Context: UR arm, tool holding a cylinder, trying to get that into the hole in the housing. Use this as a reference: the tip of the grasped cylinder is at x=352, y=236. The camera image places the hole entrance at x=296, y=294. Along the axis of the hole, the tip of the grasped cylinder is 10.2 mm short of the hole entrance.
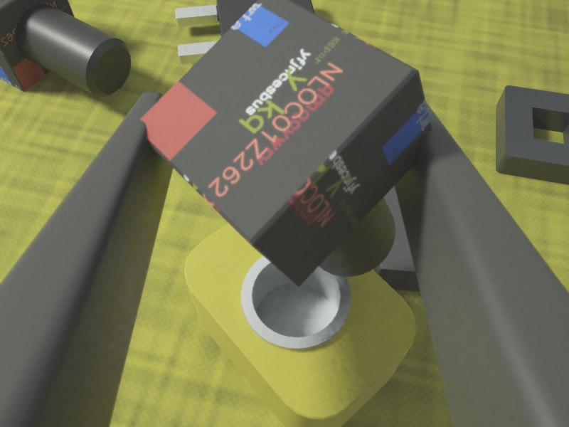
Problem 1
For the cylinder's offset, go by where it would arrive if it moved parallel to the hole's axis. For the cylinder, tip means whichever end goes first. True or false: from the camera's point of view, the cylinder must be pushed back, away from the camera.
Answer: False

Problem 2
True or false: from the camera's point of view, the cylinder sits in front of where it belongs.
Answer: False

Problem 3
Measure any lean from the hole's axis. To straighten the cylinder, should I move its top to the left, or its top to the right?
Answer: Top to the right

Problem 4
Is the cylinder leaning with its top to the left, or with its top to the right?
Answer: Top to the left

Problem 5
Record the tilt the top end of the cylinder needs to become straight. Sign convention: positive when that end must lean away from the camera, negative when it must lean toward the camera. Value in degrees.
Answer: 10°

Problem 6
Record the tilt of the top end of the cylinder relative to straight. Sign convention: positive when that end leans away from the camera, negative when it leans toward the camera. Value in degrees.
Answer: -10°

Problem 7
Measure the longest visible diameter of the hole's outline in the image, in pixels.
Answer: 88 px

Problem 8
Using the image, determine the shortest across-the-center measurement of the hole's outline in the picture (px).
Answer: 81 px

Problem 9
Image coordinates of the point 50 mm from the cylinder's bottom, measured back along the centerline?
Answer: x=274, y=121

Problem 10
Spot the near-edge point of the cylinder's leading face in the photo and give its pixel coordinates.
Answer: x=349, y=271

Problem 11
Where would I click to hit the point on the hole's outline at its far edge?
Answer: x=302, y=255

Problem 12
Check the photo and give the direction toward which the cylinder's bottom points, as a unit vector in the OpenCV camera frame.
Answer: [0.35, 0.40, 0.84]

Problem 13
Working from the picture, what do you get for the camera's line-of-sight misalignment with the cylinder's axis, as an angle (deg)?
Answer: 26°

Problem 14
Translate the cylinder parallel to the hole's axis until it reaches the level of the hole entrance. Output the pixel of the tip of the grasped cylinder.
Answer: x=347, y=256
